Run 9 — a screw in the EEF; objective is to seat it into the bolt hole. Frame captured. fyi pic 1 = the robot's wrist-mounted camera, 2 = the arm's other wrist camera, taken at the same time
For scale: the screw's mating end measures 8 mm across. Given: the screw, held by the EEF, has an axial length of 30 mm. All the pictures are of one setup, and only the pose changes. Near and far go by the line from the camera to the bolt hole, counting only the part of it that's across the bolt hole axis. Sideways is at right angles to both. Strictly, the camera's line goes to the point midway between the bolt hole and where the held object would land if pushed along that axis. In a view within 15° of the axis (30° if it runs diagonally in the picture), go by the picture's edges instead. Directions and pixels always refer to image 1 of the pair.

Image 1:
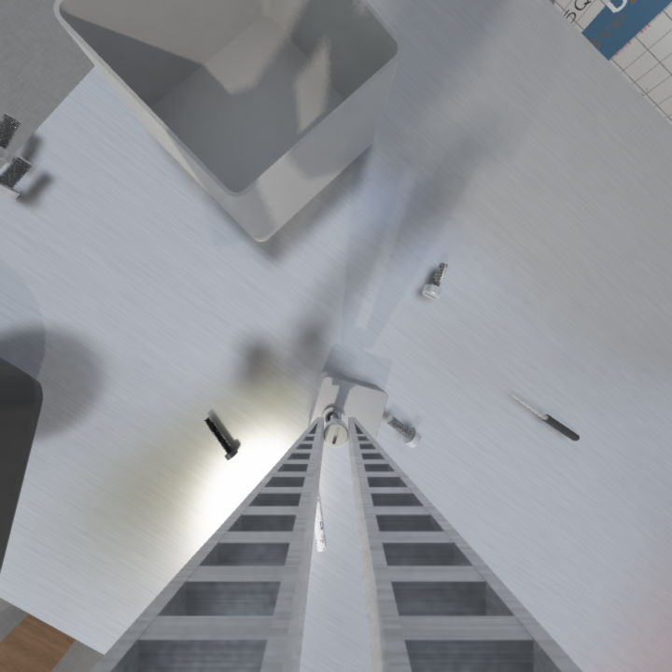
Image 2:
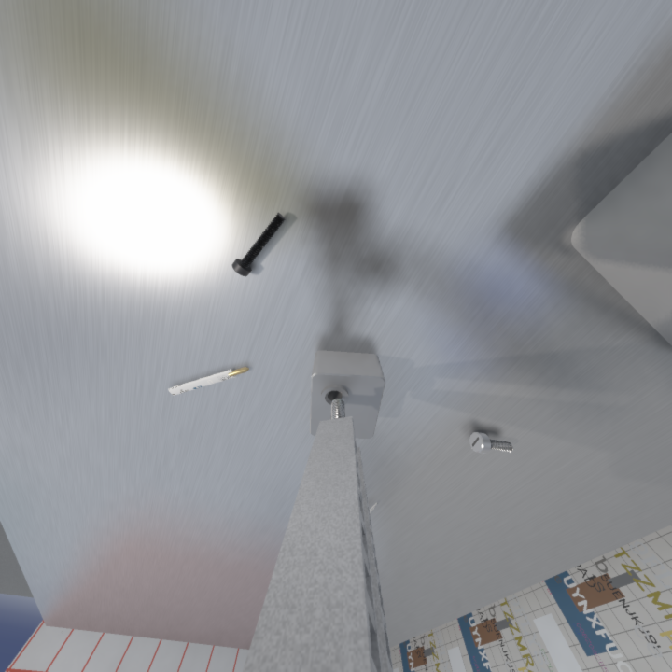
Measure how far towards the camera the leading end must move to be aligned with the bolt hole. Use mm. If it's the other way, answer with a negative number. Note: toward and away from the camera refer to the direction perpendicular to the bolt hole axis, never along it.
-1.0
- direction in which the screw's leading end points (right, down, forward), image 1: [0.00, 0.00, 1.00]
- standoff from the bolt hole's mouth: 2.9 mm

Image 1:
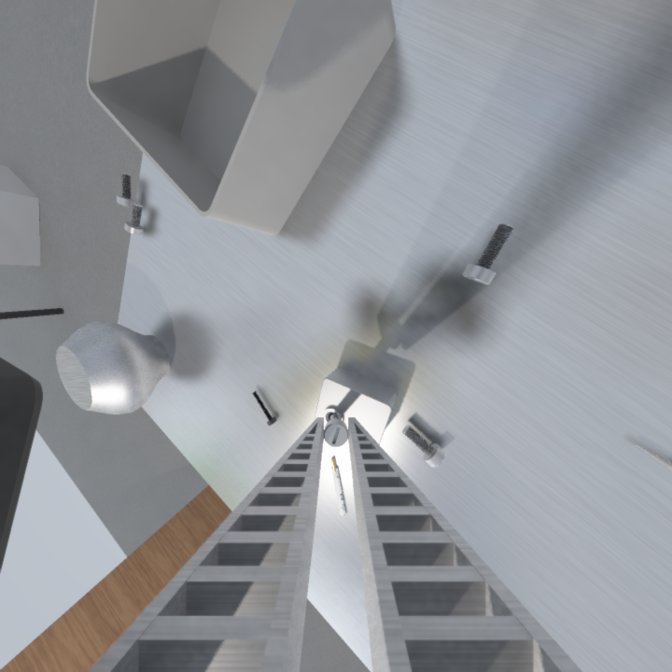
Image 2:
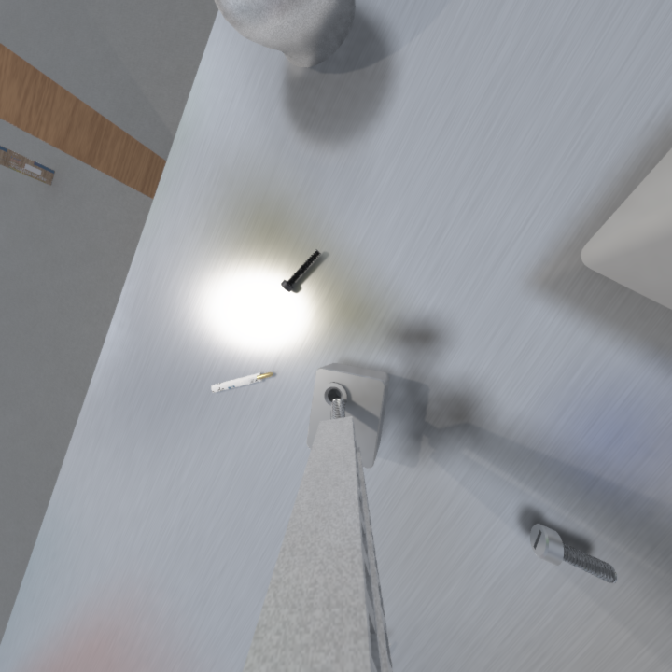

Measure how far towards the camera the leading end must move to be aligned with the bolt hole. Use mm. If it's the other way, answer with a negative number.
-4.7
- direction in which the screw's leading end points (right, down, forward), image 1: [0.00, 0.00, 1.00]
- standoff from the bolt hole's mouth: 1.8 mm
